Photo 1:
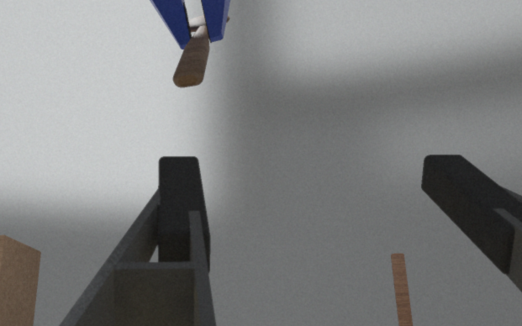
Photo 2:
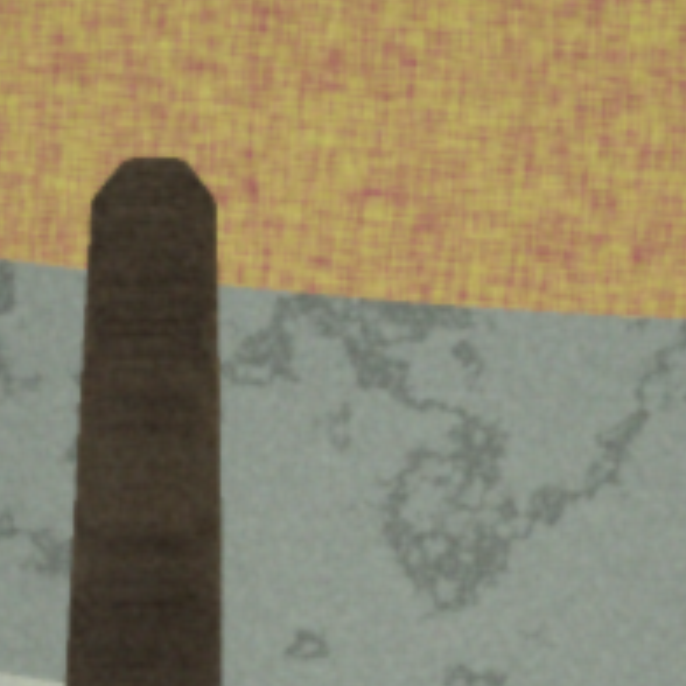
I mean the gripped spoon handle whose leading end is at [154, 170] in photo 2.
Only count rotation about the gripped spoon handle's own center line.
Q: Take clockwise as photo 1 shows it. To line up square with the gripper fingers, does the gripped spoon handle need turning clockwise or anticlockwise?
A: Anticlockwise
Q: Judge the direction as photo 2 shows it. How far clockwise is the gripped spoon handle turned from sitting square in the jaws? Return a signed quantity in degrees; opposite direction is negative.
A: -4
